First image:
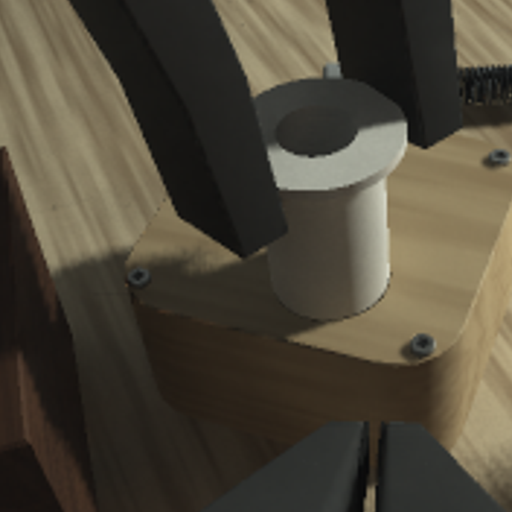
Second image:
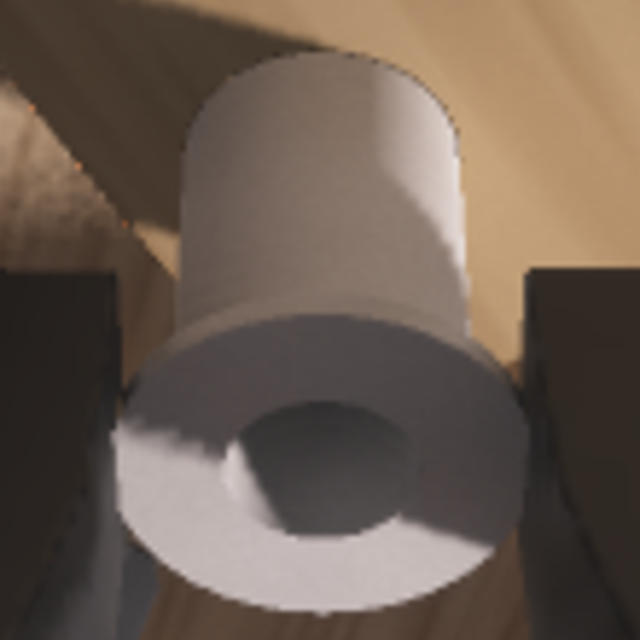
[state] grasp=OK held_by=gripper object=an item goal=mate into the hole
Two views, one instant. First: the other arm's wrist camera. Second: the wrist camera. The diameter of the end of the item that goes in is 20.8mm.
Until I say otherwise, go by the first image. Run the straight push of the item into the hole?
Yes. It's lined up and straight, so guide it straight in.

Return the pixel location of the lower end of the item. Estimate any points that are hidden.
(330,275)

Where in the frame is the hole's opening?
(330,276)

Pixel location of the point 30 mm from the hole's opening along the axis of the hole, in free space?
(318,143)

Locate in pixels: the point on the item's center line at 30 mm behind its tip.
(317,143)

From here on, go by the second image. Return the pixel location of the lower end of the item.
(321,163)

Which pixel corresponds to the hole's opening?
(322,162)

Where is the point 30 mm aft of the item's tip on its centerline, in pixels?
(322,444)

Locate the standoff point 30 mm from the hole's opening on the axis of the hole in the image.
(323,443)

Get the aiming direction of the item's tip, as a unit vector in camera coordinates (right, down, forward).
[-0.01, -0.61, 0.79]

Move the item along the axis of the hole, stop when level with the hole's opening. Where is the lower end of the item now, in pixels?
(321,161)

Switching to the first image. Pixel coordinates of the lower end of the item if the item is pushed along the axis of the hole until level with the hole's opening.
(330,276)
